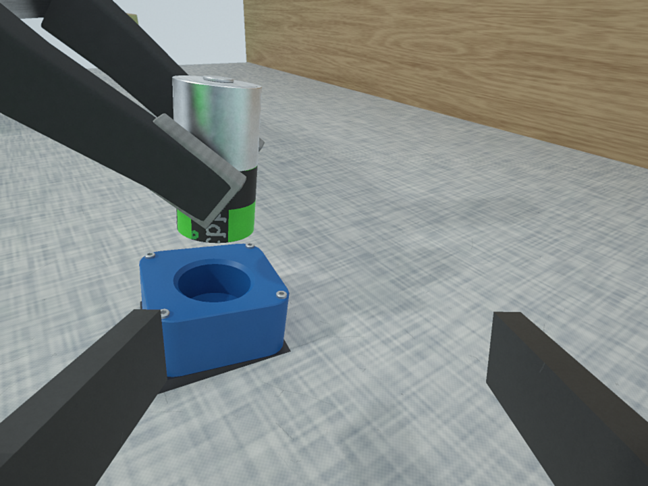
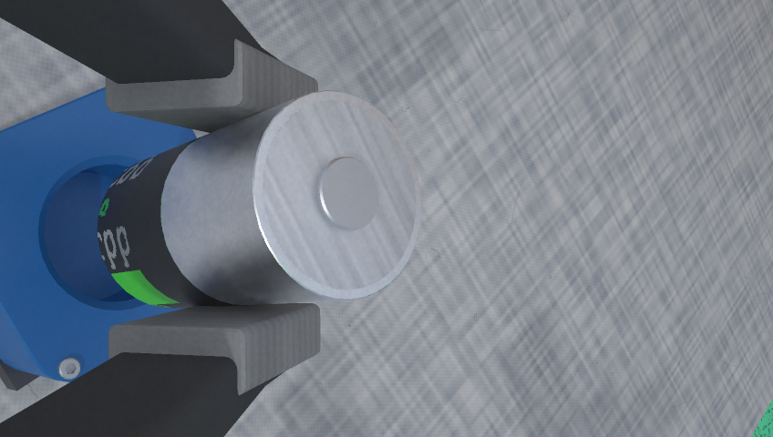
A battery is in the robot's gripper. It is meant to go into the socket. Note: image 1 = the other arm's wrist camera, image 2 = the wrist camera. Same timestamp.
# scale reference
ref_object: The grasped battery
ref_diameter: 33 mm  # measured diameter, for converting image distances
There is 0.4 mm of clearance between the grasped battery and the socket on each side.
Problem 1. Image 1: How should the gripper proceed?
Tilt the battery's tail end 3 degrees closer to the camera, pivoting on its tip. Move the battery 1.3 mm farther from the camera. Then slide it straight in.
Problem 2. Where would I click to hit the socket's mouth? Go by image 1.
(215, 278)
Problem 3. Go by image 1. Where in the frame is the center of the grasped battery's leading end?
(216, 227)
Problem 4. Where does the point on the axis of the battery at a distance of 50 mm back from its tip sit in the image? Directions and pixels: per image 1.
(218, 110)
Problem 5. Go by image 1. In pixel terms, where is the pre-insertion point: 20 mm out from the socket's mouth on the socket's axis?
(216, 241)
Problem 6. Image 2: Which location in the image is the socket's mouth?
(119, 232)
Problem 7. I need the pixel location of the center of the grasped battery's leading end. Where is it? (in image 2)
(173, 231)
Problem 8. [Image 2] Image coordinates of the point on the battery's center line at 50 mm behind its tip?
(305, 202)
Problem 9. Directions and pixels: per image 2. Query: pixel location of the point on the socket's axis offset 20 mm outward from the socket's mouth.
(155, 227)
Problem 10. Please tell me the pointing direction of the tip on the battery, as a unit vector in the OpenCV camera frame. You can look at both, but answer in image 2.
[-0.65, 0.10, 0.76]
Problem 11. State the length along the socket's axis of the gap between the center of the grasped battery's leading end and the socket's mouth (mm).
27.7 mm
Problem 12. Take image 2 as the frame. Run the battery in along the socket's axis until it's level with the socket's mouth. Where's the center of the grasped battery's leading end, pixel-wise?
(120, 237)
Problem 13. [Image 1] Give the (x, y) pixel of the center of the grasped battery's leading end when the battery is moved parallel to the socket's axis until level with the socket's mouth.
(215, 280)
